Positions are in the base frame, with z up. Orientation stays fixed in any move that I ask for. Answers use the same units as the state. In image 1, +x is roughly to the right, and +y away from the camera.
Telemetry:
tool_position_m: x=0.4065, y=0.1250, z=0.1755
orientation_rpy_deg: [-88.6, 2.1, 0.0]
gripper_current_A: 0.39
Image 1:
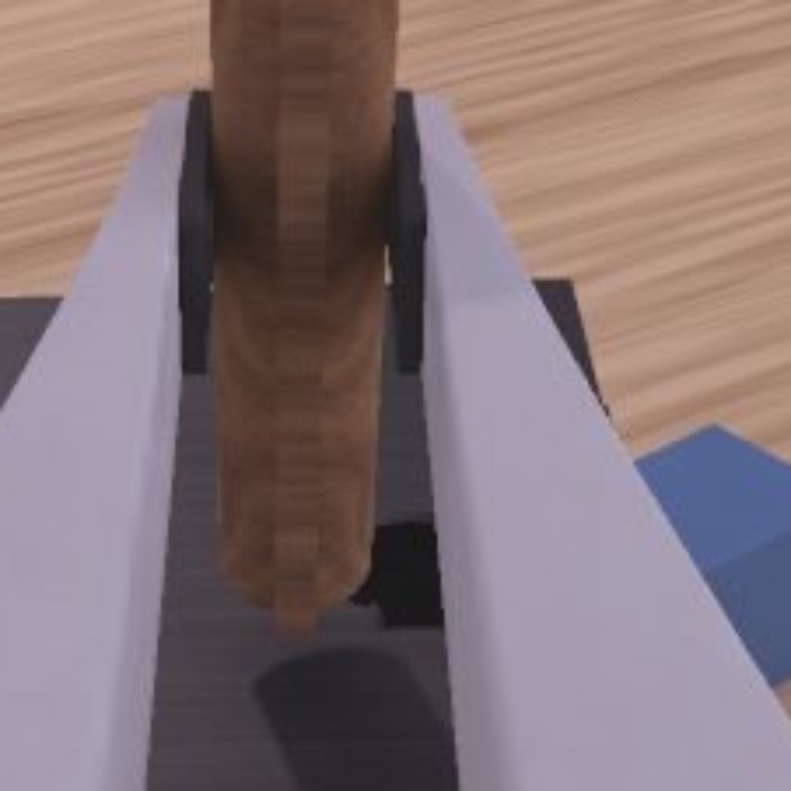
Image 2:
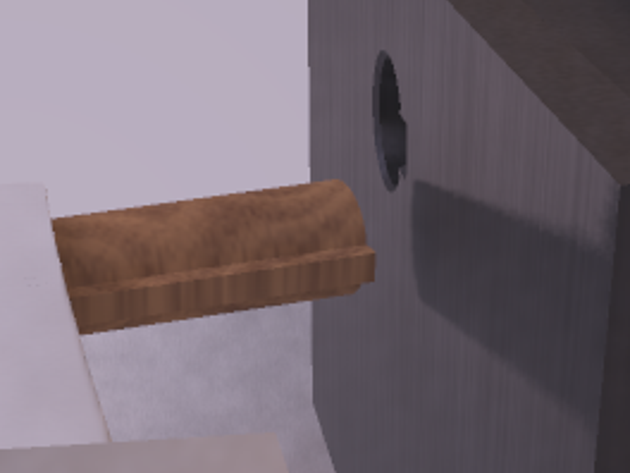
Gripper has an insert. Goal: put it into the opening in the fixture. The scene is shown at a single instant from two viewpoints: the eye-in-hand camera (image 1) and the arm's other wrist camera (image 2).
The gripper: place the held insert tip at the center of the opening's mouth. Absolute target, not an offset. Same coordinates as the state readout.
x=0.4166, y=0.1332, z=0.1689

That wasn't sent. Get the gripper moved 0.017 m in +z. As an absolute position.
x=0.4065, y=0.1250, z=0.1925
